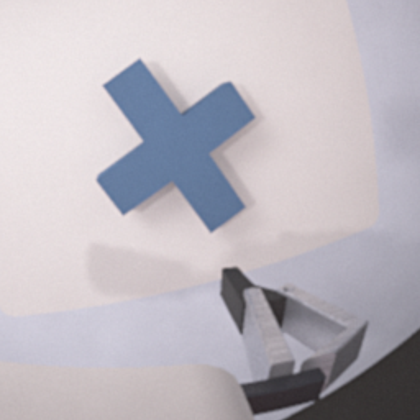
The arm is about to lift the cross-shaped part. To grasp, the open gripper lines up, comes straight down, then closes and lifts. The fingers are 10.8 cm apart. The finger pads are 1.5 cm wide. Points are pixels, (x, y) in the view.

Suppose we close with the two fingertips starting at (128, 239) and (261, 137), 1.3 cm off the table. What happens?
It's held firmly, and lifts cleanly.
